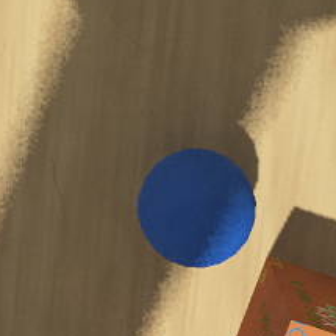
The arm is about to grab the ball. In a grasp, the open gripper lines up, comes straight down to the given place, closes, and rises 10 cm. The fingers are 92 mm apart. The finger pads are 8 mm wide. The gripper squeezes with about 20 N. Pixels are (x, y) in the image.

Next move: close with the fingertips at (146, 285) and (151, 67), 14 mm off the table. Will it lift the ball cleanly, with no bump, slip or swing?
No
